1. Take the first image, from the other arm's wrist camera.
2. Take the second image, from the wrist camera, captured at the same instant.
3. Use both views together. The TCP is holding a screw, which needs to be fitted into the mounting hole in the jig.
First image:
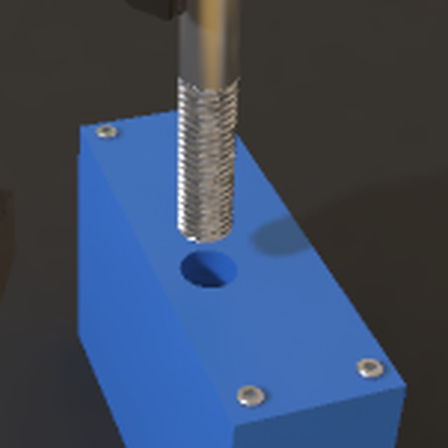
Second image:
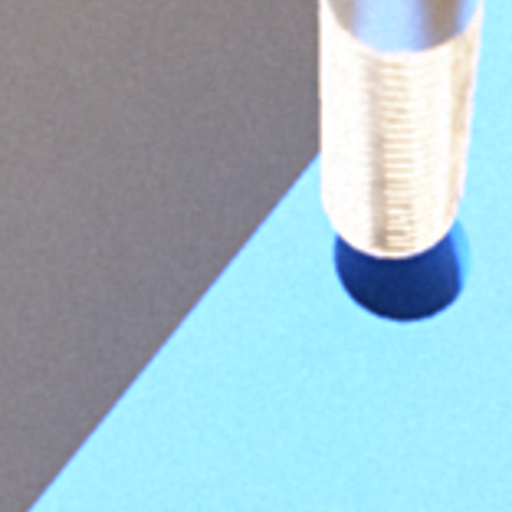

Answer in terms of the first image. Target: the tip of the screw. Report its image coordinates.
(205, 225)

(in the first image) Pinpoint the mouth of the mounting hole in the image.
(208, 268)

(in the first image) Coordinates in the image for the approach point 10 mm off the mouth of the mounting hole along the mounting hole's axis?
(211, 233)

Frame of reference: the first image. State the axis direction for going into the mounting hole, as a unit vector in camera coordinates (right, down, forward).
[-0.03, 0.84, 0.55]

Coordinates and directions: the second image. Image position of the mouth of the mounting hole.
(402, 255)

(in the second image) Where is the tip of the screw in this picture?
(391, 195)

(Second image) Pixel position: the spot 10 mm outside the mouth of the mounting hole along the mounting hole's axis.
(413, 215)

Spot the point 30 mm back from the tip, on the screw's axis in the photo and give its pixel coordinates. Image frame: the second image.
(399, 44)

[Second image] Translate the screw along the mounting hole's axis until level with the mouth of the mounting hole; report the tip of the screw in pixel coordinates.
(378, 250)

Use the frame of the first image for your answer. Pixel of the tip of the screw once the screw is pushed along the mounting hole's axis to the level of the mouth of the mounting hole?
(201, 273)

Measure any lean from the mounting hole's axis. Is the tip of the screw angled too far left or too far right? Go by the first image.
Too far right

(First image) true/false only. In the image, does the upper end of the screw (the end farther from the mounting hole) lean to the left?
true

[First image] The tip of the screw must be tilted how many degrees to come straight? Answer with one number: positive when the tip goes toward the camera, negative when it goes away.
+3.5°

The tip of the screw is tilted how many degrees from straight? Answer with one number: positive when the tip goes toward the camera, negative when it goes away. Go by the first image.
-3.5°

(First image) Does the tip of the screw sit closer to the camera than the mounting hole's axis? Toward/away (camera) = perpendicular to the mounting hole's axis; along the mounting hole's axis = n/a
yes

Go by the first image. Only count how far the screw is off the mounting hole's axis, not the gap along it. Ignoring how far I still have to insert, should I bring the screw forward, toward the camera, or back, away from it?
I should bring it back.

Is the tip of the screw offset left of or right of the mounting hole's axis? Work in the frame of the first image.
left

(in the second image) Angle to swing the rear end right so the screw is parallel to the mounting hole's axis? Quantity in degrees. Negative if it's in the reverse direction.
3.9

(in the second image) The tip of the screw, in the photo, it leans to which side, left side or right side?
right
